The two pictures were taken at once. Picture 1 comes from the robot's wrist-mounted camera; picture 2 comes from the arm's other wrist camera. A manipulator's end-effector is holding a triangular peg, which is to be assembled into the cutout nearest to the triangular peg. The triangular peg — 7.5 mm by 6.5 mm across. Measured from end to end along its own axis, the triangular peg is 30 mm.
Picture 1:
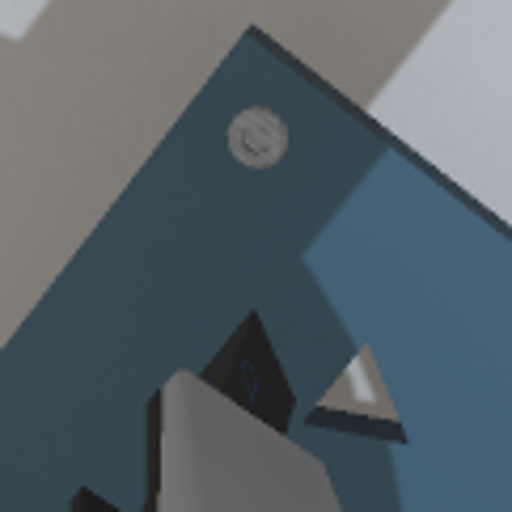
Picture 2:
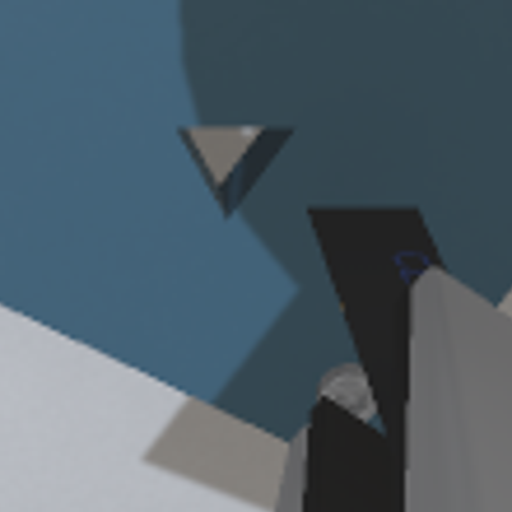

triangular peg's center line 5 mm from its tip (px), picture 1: (237, 392)
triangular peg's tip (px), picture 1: (248, 361)

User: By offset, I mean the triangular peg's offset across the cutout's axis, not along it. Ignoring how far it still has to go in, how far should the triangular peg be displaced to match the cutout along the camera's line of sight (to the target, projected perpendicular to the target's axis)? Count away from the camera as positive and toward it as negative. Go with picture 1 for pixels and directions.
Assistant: +1.3 mm

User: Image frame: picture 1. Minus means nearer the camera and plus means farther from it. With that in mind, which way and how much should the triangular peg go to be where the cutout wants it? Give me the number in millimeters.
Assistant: +1.3 mm
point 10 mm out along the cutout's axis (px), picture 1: (344, 454)
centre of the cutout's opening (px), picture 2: (233, 159)
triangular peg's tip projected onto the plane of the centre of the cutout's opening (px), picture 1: (257, 342)
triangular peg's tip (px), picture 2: (358, 235)
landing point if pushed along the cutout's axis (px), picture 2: (346, 198)
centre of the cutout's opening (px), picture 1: (359, 403)
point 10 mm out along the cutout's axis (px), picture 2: (255, 247)
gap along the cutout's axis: 4.3 mm

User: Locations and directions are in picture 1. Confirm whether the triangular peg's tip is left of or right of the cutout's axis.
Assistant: left

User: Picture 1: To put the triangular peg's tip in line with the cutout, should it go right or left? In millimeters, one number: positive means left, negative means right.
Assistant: -8.5
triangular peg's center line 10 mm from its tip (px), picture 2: (389, 314)
